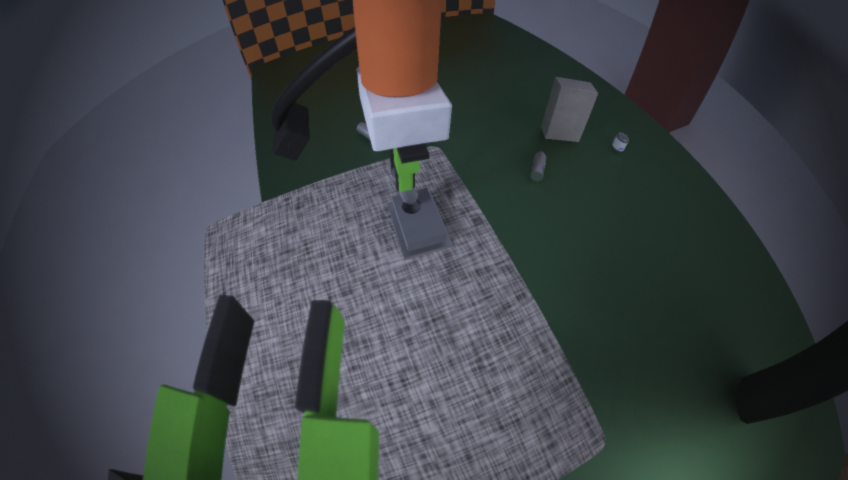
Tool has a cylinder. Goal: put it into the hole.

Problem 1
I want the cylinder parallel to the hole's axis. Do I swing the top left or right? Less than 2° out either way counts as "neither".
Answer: Right

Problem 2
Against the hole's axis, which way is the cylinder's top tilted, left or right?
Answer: Left

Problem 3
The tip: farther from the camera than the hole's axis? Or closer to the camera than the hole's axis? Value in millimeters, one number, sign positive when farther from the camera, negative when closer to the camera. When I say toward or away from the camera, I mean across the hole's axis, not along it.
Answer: 0.3

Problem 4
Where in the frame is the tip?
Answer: (412, 202)

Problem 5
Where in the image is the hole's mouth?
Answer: (411, 205)

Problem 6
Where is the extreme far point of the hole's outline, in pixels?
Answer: (411, 198)

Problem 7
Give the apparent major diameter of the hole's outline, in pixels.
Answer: 19

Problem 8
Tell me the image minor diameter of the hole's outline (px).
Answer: 15

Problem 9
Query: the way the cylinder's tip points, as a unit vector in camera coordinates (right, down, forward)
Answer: [0.23, 0.52, 0.82]

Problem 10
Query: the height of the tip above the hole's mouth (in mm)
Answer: 4.1

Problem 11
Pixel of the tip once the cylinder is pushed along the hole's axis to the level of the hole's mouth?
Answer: (412, 205)

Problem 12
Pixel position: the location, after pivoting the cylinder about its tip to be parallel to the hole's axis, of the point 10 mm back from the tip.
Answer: (412, 196)
